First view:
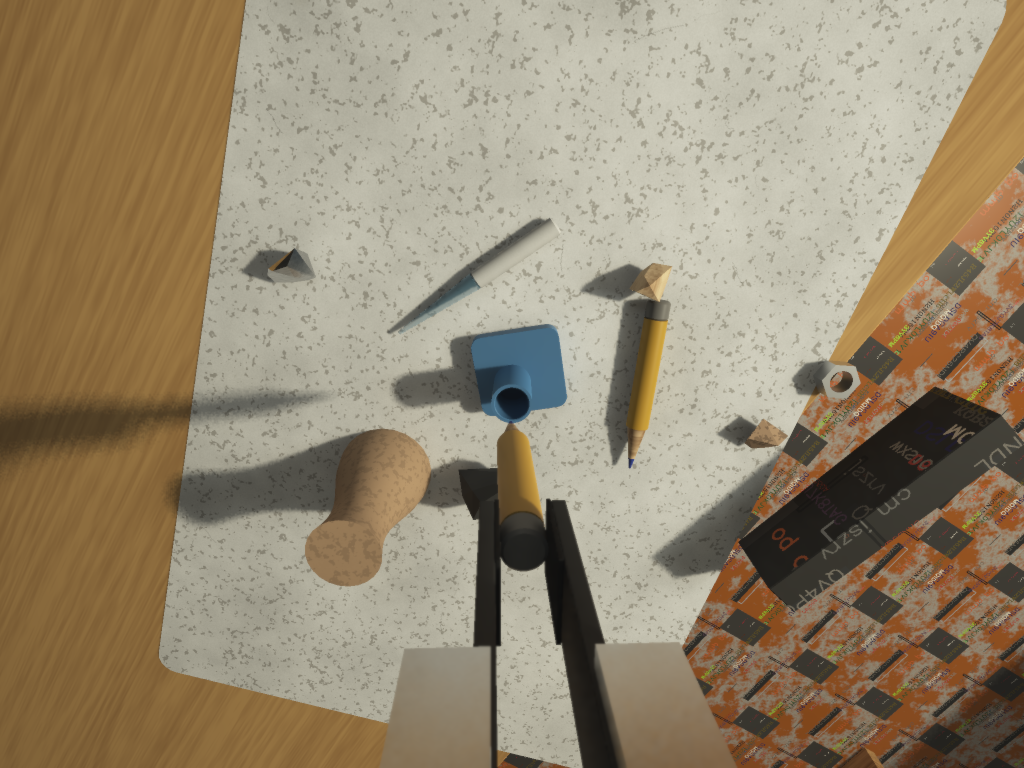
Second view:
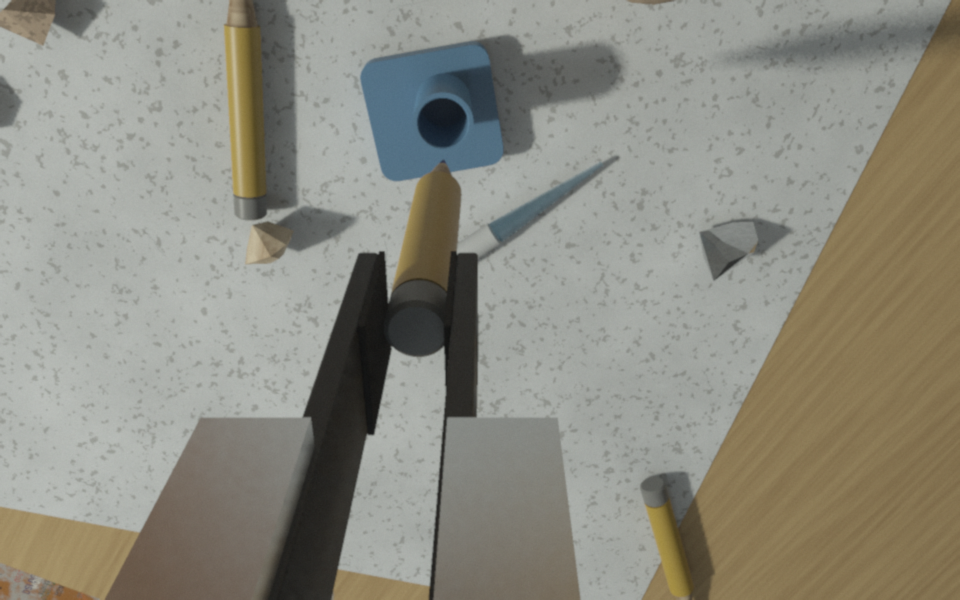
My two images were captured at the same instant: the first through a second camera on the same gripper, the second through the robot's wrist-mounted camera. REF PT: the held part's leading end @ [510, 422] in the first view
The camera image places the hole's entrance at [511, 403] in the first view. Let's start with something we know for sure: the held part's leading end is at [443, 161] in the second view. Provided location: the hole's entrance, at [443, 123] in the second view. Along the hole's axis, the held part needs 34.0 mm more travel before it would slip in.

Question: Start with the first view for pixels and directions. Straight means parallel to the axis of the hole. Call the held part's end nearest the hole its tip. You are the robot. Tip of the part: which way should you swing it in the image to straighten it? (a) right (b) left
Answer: a
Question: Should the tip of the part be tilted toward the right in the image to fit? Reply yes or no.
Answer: yes
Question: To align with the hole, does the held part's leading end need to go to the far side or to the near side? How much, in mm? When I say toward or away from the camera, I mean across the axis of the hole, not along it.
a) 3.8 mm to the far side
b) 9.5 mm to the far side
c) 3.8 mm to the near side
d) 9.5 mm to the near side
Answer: a
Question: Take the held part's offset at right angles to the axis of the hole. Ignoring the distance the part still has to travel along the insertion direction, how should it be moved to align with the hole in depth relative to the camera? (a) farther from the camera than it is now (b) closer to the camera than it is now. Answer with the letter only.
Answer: a
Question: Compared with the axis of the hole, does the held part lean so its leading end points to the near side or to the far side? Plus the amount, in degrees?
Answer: 3° to the far side
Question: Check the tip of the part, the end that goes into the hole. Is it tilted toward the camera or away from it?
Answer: Away from it
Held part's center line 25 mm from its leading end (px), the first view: [512, 443]
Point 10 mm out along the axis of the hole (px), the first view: [511, 411]
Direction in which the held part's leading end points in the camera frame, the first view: [-0.04, -0.27, 0.96]
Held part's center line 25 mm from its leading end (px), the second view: [438, 190]
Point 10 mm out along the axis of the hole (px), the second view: [443, 130]
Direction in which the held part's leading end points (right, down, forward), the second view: [0.00, -0.48, 0.88]
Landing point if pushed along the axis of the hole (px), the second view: [443, 134]
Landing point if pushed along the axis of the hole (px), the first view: [511, 396]
